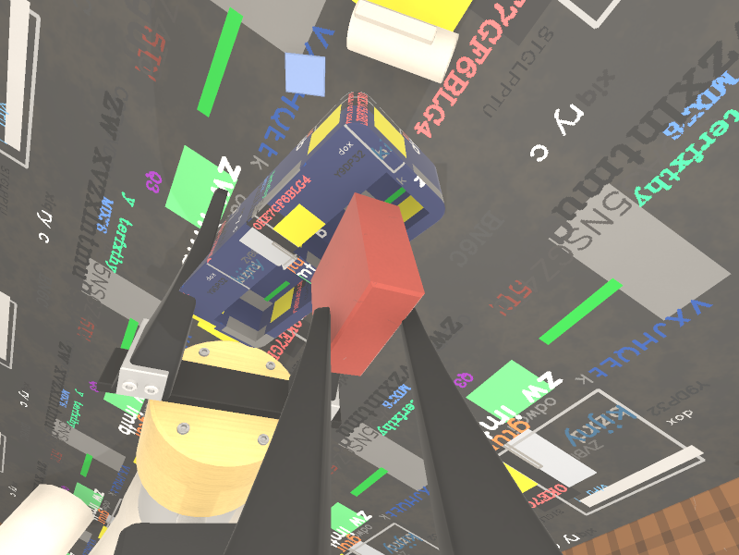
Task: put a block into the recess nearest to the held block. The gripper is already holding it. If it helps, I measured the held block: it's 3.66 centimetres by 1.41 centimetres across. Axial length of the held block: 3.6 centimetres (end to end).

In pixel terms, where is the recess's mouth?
(358, 233)

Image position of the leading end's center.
(351, 244)

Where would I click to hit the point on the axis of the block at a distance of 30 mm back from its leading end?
(363, 319)

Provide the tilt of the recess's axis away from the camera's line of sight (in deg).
38 degrees

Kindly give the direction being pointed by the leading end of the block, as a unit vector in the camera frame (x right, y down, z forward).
[-0.13, -0.71, 0.69]

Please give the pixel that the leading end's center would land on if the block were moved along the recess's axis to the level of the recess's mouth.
(352, 237)

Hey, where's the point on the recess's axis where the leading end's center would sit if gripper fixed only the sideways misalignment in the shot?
(358, 240)

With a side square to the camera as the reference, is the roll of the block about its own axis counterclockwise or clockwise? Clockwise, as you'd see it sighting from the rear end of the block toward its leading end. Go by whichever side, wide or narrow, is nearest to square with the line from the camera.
Clockwise

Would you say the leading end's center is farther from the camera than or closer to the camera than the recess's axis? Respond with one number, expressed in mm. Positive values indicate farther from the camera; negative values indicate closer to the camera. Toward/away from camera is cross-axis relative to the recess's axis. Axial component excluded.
+1.7

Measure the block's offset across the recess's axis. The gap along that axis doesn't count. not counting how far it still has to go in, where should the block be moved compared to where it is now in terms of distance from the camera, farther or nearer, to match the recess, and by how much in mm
nearer, 1.7 mm

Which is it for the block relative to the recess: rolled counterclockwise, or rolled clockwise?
Counterclockwise

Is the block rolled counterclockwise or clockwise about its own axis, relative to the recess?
Counterclockwise

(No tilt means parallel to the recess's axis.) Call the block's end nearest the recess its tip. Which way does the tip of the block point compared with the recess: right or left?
Left

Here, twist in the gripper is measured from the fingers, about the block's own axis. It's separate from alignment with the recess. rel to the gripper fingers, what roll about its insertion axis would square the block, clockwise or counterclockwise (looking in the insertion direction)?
counterclockwise

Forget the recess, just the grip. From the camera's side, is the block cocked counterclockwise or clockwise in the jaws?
clockwise

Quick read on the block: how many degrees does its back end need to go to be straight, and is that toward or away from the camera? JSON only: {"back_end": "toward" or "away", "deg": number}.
{"back_end": "toward", "deg": 2}

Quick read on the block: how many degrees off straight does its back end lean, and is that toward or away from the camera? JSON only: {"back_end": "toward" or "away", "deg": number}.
{"back_end": "away", "deg": 2}
